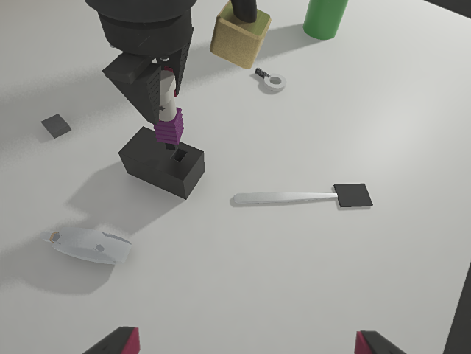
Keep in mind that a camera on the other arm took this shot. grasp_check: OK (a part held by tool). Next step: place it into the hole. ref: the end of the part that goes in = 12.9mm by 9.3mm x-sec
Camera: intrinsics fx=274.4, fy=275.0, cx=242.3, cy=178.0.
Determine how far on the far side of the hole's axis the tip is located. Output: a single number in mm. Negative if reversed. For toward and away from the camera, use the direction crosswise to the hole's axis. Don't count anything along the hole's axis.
2.0

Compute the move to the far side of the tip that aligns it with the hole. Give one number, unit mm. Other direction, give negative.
-2.0

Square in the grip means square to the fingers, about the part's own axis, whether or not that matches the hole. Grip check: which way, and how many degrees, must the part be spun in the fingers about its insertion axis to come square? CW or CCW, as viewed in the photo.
CW 10.1°

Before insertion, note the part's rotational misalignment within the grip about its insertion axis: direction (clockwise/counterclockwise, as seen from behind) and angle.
Counterclockwise, 10.1°

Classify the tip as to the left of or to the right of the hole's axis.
left

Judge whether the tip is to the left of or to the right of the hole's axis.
left

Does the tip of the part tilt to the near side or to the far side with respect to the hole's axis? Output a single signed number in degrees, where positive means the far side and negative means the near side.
-2.3

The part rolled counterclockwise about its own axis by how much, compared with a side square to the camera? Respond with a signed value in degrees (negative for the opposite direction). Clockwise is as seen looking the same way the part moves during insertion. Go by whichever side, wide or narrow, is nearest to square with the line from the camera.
-22.7

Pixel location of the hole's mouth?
[179, 154]

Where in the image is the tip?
[172, 145]

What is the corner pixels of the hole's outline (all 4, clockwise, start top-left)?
[178, 147], [187, 151], [180, 161], [170, 157]

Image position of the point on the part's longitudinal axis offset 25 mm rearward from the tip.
[169, 127]

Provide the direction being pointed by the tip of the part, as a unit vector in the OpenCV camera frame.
[-0.08, 0.58, 0.81]

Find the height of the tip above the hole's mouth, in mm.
13.8

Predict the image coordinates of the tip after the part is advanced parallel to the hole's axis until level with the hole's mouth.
[174, 153]

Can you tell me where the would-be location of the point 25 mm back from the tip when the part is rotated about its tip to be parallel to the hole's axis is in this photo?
[169, 128]
